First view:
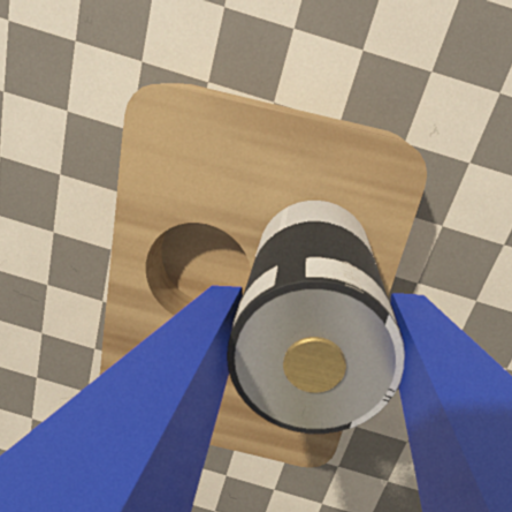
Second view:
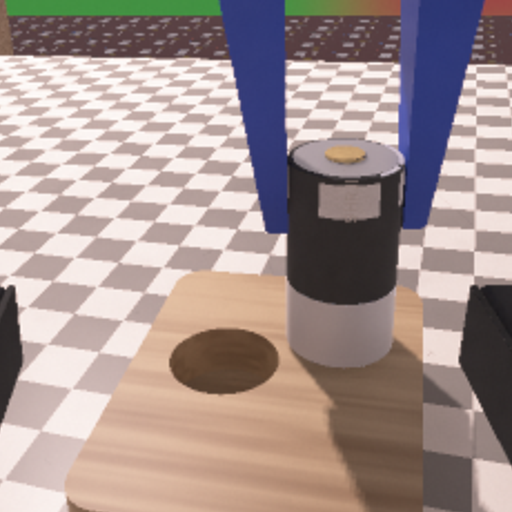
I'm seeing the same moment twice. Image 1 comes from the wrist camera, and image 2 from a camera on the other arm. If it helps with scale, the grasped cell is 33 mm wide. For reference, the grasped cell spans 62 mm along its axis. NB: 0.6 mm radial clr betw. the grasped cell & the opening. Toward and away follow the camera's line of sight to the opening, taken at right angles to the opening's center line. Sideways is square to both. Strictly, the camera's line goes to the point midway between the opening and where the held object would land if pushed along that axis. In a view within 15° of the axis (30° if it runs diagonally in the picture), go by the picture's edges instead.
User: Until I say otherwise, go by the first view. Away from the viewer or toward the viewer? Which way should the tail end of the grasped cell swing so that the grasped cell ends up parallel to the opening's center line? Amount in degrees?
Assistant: 0.0°
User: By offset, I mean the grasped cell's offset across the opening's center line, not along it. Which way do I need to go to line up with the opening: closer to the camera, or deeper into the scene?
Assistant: Deeper into the scene.
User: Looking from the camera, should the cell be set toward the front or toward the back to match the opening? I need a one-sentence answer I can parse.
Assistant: It should be set toward the back.
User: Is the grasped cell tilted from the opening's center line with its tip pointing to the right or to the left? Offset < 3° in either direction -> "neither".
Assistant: neither
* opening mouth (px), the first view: [198, 275]
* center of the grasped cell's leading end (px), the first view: [313, 254]
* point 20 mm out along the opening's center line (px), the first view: [181, 301]
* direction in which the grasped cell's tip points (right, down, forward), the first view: [0.07, -0.37, 0.93]
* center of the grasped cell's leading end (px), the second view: [338, 336]
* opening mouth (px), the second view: [224, 359]
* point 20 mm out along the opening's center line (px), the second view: [220, 303]
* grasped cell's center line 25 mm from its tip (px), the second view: [341, 267]
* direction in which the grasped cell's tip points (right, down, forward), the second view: [0.04, 0.92, 0.39]
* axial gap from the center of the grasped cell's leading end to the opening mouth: 1 mm
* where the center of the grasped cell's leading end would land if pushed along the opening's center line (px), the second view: [338, 340]
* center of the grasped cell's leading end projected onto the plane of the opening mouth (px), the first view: [313, 252]
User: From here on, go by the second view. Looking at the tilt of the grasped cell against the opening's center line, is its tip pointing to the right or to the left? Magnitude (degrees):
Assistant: 1.3° left
